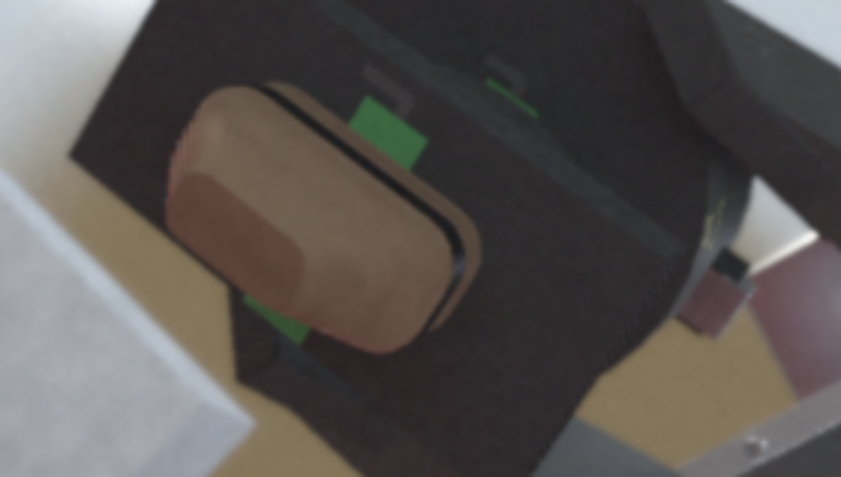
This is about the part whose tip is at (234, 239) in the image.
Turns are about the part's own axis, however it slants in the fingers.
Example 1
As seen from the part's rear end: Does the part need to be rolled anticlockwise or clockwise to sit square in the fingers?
Anticlockwise

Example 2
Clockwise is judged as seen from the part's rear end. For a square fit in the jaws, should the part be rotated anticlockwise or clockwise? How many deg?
24 degrees anticlockwise
